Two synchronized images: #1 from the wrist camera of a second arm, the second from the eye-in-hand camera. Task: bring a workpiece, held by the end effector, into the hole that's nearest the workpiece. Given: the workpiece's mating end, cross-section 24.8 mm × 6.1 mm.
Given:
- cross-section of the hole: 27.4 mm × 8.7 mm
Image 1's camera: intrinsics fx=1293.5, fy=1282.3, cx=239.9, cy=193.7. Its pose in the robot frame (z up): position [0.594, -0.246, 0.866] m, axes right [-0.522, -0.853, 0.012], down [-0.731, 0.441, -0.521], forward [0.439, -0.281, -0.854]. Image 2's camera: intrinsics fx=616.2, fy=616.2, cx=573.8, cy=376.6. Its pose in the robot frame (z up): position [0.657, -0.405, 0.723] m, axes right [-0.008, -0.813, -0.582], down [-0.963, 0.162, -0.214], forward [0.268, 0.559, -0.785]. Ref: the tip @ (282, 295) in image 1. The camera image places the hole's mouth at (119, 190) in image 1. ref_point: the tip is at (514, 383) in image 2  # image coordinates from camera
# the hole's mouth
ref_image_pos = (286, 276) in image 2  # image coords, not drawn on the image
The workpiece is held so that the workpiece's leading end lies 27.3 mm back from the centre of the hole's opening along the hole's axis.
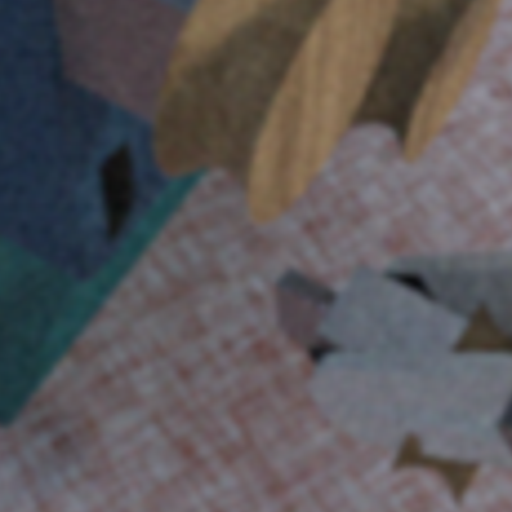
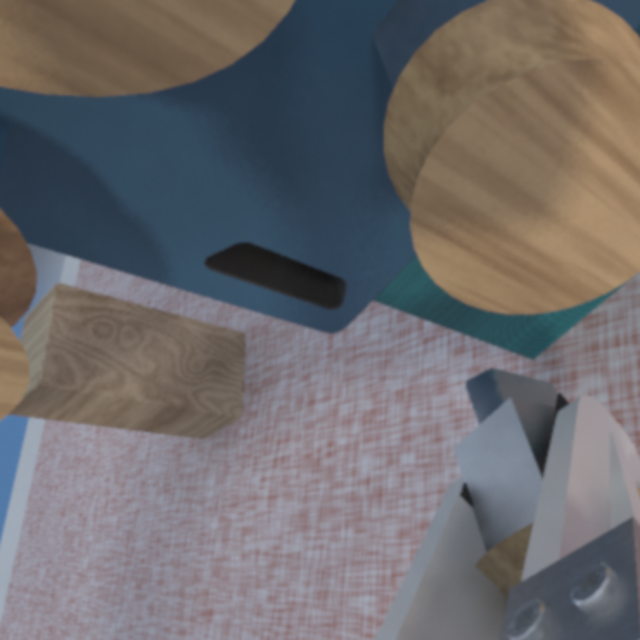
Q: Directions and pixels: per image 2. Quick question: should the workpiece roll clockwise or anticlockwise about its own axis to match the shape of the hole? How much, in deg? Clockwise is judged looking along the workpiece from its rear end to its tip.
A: clockwise, 4°

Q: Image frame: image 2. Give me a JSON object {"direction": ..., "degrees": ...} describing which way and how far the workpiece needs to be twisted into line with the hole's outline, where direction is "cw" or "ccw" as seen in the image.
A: {"direction": "cw", "degrees": 4}

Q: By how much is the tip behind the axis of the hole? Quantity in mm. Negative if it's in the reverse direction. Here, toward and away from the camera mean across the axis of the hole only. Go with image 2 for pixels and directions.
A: +19

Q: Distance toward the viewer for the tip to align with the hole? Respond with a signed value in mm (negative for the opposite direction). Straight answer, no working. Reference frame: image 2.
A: +19

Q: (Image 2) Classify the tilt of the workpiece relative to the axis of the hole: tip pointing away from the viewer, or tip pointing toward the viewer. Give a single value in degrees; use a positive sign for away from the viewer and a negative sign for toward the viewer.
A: 0

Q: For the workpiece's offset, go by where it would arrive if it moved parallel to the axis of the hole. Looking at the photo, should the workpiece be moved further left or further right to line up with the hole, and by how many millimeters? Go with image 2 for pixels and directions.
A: Further left, 37 mm

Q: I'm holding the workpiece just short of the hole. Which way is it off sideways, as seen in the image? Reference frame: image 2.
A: Right.

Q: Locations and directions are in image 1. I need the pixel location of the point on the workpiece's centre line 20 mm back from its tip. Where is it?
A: (366, 343)

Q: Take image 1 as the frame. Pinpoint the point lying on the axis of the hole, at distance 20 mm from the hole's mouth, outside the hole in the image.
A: (211, 241)

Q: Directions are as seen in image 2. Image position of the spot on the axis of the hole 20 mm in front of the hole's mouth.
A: (301, 355)

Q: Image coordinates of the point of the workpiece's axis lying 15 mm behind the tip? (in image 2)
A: (538, 442)

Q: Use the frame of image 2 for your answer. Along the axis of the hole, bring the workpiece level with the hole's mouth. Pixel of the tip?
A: (478, 291)

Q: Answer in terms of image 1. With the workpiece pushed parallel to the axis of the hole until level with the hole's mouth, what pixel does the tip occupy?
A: (173, 234)
